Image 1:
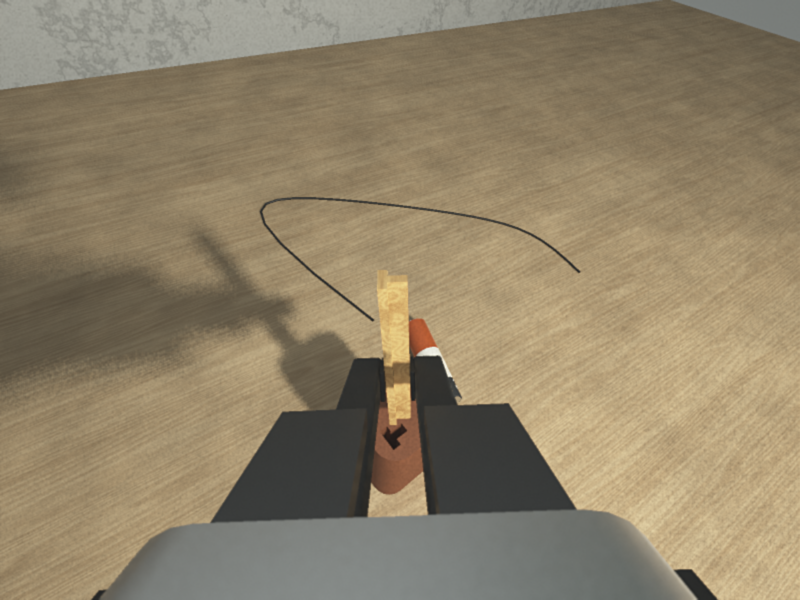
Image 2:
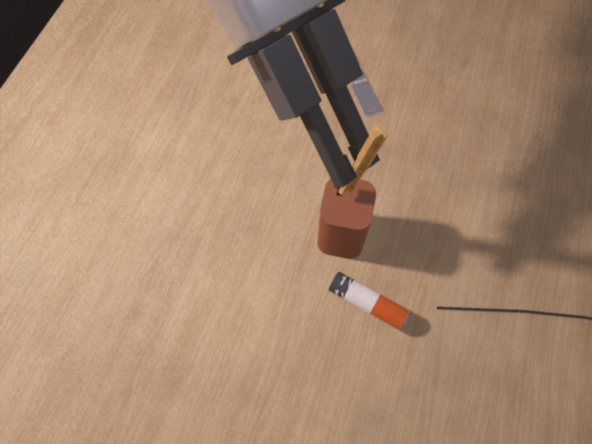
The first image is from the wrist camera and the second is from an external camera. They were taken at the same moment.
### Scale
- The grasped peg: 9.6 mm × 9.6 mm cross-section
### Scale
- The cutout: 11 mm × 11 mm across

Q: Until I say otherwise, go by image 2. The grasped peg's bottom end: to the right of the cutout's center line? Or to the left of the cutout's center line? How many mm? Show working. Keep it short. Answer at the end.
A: Tip at [344, 189], cutout at [340, 189]
Gap along the axis ≈ 9.3 mm
Pushed straight in, it lands at [343, 195]
Its miss has a component of 3.9 px to the right
Scale that way ≈ 1.3 px/mm
Offset = 3.9 / 1.3 = 3.0 mm
Answer: 3.0 mm right
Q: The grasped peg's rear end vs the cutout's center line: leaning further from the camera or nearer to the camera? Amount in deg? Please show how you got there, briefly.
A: Tip at [344, 189]
50 mm back along its center line: [363, 157]
If it were straight, that would be at [350, 154]
The difference has a component of 1.3 px nearer to the camera
At about 1.3 px/mm, that's 1.3 / 1.3 = 1.0 mm
Its rear end leans asin(1.0 / 50) = 1° that way, so its tip points further from the camera
Answer: 1° nearer
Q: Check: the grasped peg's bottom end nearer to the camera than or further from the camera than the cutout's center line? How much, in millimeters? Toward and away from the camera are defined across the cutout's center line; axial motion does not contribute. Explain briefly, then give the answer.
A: Image 2: tip at [344, 189], cutout at [340, 189]
Image 1: tip at [400, 415], cutout at [395, 433]
Let g be the gap along the axis, d the offset away from image 2's camera, and s the offset to the right in image 2
s ≈ 3.0 mm
In image 2 it looks 0.4 mm out along the axis: 0.48 g + 0.88 d - 0.01 s = 0.4
In image 1 it looks 8.3 mm out along the axis: 0.35 g - 0.71 d + 0.62 s = 8.3
Solving: g = 9.2 mm, d = -4.5 mm
Answer: 4.5 mm nearer
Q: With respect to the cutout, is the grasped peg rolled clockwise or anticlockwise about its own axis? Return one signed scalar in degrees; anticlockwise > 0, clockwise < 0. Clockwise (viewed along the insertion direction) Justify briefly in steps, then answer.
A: Across its tip, its midline runs from [340, 185] to [348, 194]
Matched to the cutout, that would run from [338, 188] to [350, 191]
So it's rolled about 37° clockwise
Answer: -37
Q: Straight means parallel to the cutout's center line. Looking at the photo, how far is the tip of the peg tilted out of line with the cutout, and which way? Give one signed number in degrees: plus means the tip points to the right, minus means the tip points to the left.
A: -10°
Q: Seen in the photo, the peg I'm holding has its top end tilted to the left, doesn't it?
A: No
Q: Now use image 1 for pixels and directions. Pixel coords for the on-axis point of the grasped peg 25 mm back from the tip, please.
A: [398, 383]
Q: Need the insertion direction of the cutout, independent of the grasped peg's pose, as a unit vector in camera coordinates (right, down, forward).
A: [-0.07, 0.63, 0.77]
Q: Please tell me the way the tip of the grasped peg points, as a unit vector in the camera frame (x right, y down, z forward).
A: [0.03, 0.74, 0.68]
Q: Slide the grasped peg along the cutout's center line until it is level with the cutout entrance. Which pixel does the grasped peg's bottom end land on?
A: [398, 422]
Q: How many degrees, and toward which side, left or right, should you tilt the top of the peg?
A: 7 degrees, right
